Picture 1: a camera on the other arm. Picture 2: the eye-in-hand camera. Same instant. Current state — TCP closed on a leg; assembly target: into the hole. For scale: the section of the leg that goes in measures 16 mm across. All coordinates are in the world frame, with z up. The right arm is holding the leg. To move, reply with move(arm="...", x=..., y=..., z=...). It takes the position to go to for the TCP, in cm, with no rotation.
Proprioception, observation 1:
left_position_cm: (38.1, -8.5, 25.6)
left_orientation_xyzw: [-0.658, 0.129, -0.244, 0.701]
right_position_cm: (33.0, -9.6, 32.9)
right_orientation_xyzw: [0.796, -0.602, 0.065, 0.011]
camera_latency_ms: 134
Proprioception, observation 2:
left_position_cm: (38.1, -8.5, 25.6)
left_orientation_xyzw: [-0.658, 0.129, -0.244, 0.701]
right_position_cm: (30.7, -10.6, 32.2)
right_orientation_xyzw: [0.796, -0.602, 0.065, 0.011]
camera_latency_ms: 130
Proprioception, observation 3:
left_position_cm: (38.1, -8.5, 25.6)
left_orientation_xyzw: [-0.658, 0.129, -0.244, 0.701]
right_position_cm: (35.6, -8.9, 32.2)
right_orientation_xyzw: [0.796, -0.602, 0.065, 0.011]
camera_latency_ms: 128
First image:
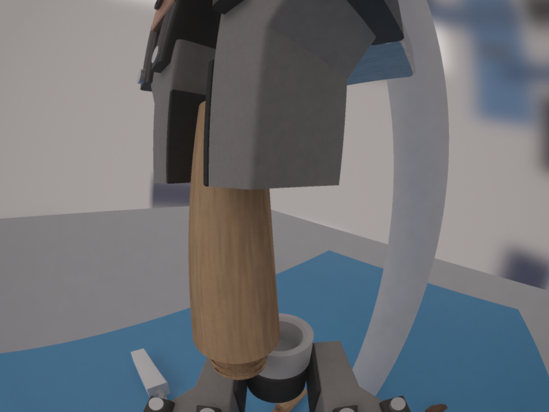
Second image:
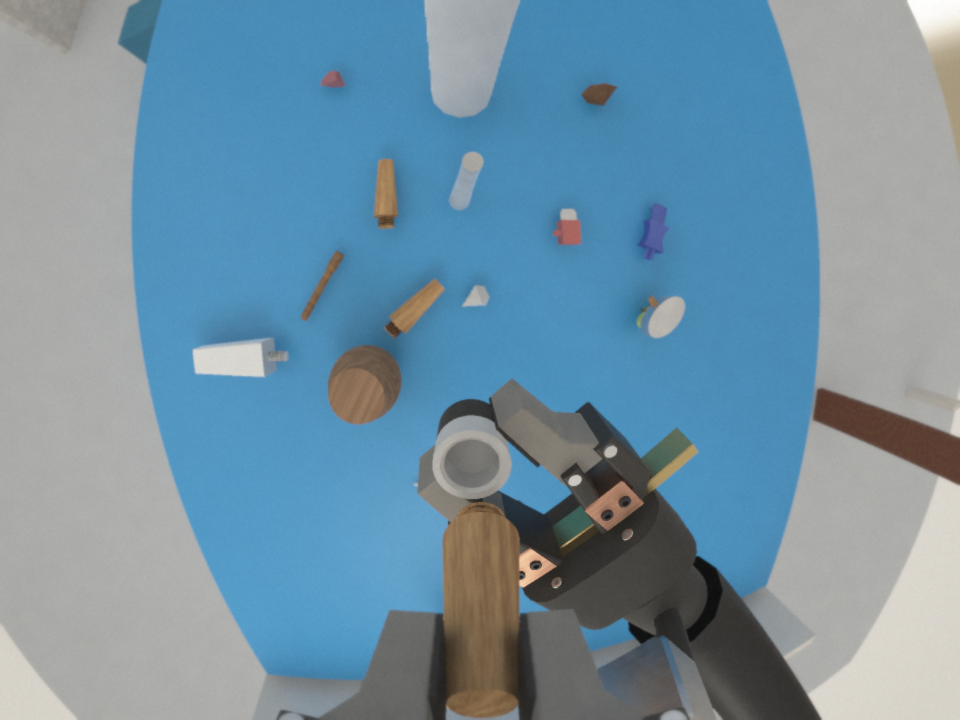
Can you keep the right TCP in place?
move(arm="right", x=35.6, y=-8.9, z=32.2)
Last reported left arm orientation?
[-0.658, 0.129, -0.244, 0.701]
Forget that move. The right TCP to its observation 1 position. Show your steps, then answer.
Now at (35.6, -8.9, 32.2)
Move by (-2.6, -0.7, 0.7)
x: 35.6 - 2.6 = 33.0
y: -8.9 - 0.7 = -9.6
z: 32.2 + 0.7 = 32.9
=> move(arm="right", x=33.0, y=-9.6, z=32.9)
